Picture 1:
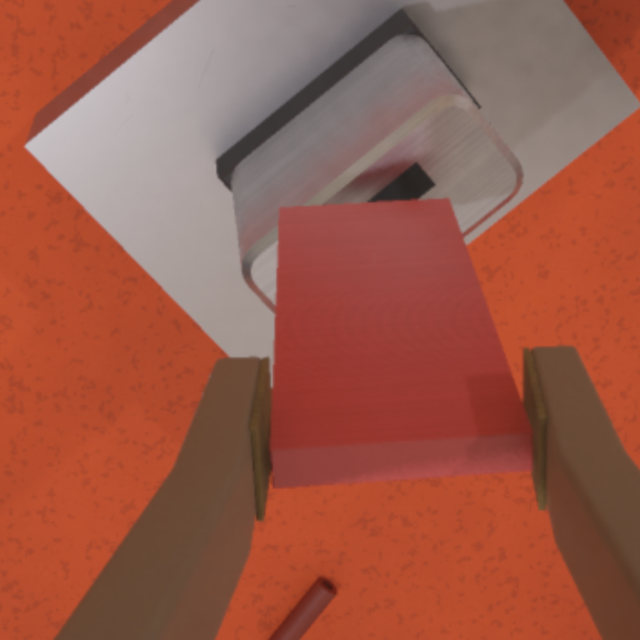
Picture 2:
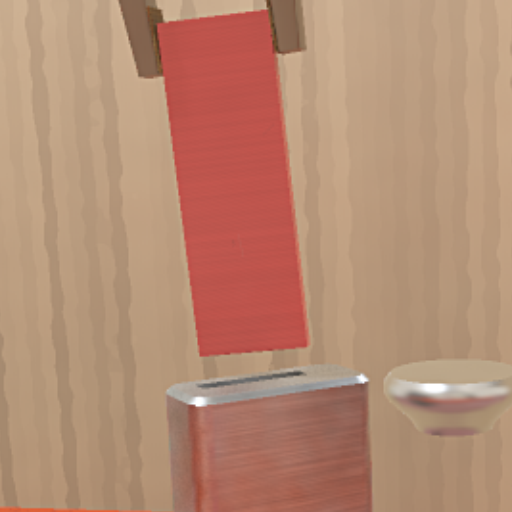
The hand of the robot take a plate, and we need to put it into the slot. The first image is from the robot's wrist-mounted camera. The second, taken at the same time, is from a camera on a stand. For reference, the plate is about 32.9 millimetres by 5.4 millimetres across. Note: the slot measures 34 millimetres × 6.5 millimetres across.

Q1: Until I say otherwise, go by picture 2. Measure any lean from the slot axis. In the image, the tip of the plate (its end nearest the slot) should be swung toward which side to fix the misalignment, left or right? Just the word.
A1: left
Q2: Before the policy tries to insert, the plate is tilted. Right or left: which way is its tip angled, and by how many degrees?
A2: Right, 4 degrees
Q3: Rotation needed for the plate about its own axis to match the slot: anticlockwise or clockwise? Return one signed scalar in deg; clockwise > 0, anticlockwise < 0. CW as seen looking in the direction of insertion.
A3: -36
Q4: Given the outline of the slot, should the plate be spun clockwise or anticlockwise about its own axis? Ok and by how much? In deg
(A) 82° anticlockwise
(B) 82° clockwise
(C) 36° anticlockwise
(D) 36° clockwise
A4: C
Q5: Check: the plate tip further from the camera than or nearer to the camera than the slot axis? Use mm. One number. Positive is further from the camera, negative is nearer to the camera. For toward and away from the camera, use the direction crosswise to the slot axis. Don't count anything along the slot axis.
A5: 5.0
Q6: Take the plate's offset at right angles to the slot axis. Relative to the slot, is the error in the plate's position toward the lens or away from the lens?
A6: Away from the lens
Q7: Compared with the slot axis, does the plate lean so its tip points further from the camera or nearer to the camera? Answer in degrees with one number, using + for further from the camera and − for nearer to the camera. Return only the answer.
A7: -3
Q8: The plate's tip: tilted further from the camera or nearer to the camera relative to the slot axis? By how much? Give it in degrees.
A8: 3° nearer
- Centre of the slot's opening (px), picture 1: (360, 226)
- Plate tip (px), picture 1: (365, 215)
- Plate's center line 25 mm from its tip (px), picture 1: (372, 260)
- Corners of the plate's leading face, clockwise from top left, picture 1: (279, 206), (449, 197), (449, 223), (280, 233)
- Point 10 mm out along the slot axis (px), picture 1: (366, 244)
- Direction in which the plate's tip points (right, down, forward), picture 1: [-0.08, -0.28, 0.96]
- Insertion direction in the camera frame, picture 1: [-0.16, -0.31, 0.94]
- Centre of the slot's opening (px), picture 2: (252, 379)
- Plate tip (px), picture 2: (255, 351)
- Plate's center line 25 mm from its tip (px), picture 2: (244, 267)
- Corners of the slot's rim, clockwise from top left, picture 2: (194, 385), (298, 370), (308, 374), (203, 388)
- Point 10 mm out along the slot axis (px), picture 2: (250, 346)
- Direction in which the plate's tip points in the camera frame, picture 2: [0.10, 0.98, 0.17]
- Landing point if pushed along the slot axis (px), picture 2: (256, 376)
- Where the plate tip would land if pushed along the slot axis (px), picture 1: (360, 202)
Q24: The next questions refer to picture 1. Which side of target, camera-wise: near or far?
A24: Near.
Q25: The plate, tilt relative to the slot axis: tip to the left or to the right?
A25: Right
